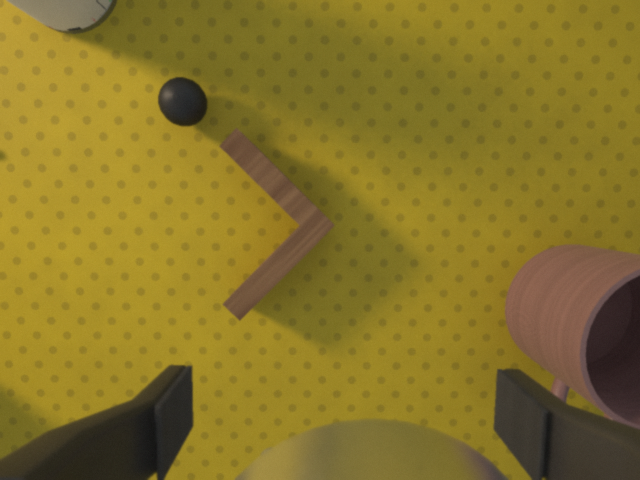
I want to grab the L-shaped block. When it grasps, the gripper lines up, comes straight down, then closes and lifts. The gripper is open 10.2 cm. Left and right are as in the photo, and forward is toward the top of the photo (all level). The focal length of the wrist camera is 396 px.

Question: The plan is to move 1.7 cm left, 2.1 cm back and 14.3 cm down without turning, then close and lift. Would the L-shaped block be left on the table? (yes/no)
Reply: yes

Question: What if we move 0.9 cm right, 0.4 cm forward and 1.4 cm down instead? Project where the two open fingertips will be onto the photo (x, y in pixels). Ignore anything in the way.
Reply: (229, 367) and (502, 370)

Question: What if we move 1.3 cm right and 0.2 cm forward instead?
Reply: (232, 390) and (533, 393)

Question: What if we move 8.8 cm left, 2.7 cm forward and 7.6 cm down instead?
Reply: (67, 275) and (264, 277)
